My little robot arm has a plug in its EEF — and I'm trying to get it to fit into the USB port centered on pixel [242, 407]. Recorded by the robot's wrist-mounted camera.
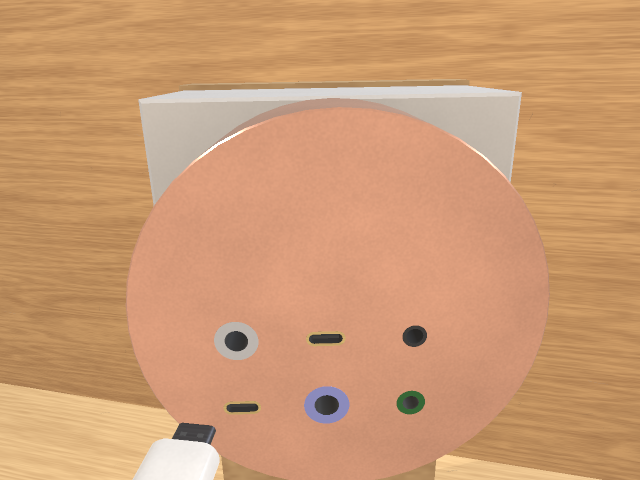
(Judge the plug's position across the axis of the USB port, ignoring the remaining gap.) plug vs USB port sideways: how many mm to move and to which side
9 mm, right
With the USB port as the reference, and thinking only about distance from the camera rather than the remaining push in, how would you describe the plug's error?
Closer to the camera than the target
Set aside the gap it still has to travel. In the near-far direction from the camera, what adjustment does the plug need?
Move it farther from the camera.
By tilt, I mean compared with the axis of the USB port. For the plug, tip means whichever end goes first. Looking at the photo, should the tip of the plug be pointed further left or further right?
It should be pointed further left.
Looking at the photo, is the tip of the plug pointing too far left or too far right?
It's pointing too far right.
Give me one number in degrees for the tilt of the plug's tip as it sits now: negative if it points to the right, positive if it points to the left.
-6.4°
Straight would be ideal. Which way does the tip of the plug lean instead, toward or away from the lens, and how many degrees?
Toward the lens, 2.9°
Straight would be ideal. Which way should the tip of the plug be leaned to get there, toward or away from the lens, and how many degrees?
Away from the lens, 2.9°
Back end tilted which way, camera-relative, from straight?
Away from the camera.
